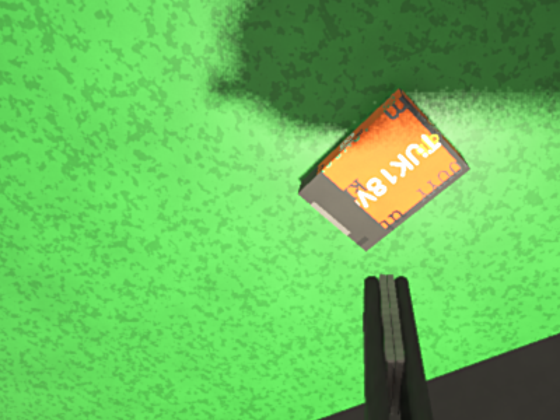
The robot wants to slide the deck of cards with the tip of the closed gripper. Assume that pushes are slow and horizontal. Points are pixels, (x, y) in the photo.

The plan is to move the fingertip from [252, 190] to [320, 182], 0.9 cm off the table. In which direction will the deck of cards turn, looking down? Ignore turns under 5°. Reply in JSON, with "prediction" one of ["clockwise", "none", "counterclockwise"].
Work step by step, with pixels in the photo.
In the photo, it goes mostly right.
The center of mass is at [381, 175].
The push's line passes through the center of mass.
Pushing right, through the center of mass, slides it with almost no turn.
Answer: {"prediction": "none"}
